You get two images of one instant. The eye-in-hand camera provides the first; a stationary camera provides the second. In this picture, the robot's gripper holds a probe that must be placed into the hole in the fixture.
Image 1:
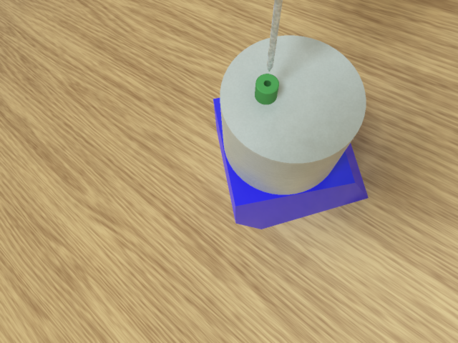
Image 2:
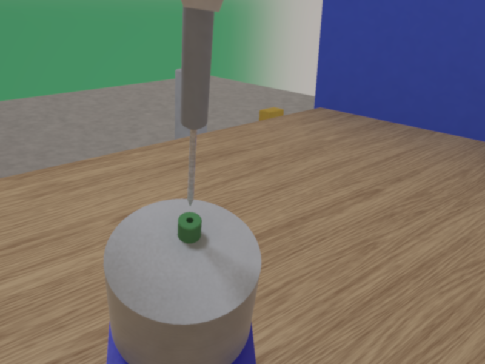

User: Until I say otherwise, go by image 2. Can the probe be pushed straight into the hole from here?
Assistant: Yes. It's lined up and straight, so slide it straight in.
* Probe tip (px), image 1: (269, 71)
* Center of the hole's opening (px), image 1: (267, 83)
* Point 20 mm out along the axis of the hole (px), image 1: (271, 50)
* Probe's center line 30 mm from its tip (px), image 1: (277, 11)
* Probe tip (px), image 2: (190, 205)
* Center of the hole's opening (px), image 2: (189, 220)
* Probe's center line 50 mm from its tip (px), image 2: (194, 98)
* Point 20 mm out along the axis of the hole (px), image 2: (191, 183)
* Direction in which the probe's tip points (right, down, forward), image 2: [-0.09, 0.70, 0.71]
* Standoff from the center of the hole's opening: 7.9 mm
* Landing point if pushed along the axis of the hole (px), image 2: (189, 220)
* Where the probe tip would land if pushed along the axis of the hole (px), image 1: (267, 83)
